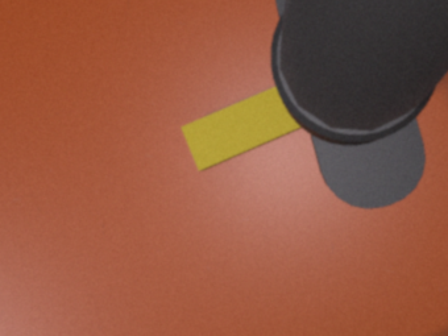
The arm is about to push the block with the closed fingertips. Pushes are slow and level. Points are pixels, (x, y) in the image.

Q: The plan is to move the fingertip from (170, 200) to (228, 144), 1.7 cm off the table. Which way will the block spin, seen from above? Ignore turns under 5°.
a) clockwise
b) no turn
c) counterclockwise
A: b
